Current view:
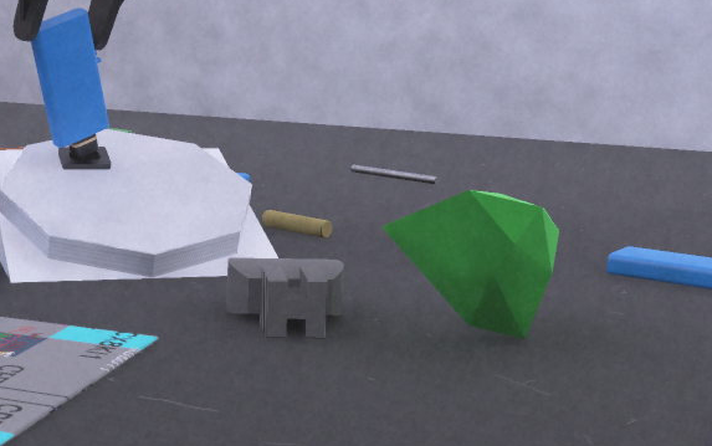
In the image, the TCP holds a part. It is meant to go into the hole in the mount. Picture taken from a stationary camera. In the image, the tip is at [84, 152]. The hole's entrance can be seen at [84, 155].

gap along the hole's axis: 1.7 mm
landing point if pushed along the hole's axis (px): [84, 155]

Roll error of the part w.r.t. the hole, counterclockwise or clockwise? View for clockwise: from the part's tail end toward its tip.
counterclockwise

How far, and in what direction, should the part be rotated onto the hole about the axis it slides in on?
22 degrees clockwise

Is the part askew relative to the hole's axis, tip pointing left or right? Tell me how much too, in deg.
right, 14 degrees

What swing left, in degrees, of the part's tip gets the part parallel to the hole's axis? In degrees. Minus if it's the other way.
14

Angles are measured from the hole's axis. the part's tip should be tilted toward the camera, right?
yes
